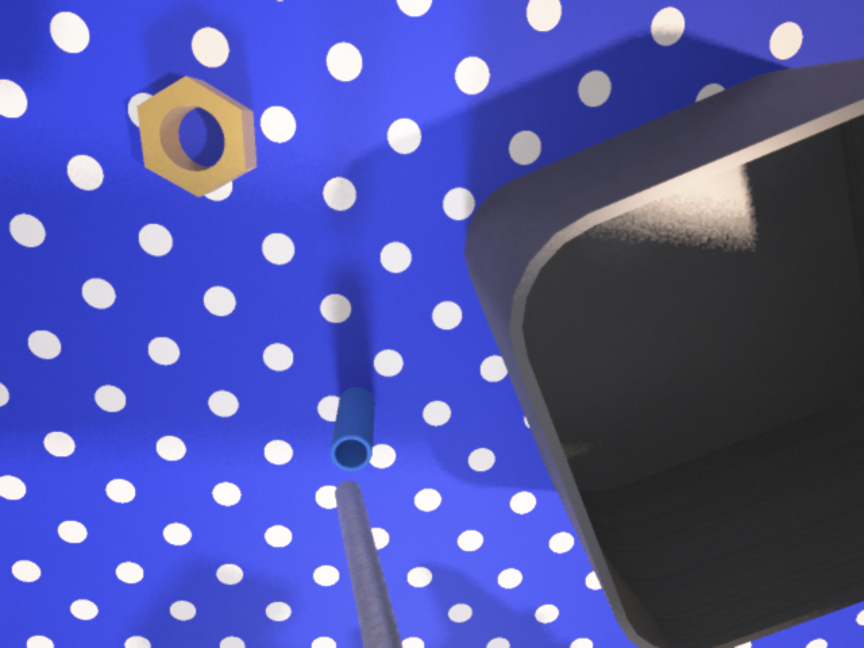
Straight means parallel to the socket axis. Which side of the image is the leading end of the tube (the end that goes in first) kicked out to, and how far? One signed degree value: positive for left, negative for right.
12°
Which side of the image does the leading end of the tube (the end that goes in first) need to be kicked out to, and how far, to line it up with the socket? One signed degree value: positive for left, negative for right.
-12°
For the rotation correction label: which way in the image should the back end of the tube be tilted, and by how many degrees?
Left, 12°
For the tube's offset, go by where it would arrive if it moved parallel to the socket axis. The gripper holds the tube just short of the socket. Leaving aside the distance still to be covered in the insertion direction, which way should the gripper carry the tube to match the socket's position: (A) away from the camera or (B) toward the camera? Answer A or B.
B
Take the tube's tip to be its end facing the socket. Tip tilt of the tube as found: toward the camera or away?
As found, the tip is tilted 2° away from the camera.
